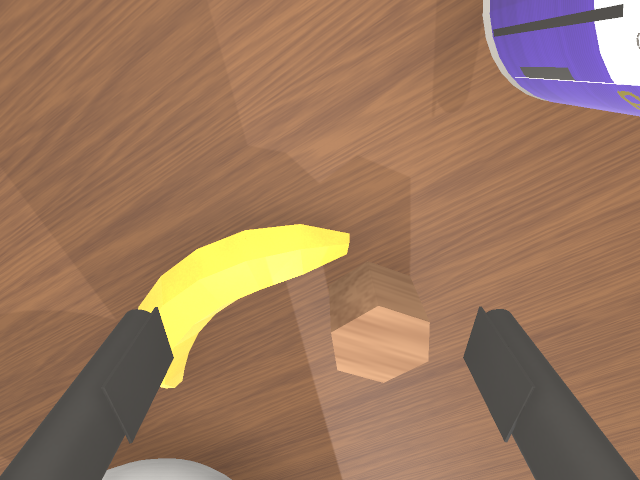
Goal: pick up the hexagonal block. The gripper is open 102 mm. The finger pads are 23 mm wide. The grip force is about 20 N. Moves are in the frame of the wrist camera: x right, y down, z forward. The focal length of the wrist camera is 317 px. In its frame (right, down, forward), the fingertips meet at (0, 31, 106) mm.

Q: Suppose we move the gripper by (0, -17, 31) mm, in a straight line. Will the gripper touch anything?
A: Yes.

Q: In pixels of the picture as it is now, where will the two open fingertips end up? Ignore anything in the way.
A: (201, 272) and (436, 271)

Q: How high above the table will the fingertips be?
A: 10 mm

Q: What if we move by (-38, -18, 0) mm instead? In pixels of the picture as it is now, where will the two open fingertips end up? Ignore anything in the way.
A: (52, 279) and (356, 279)

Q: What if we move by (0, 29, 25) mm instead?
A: (196, 384) and (441, 383)

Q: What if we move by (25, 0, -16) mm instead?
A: (228, 349) and (585, 349)

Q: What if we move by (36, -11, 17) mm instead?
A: (280, 291) and (543, 291)

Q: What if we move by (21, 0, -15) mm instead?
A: (213, 348) and (567, 348)

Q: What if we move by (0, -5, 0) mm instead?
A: (166, 319) and (470, 319)

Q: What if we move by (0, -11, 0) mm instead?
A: (166, 300) and (470, 300)
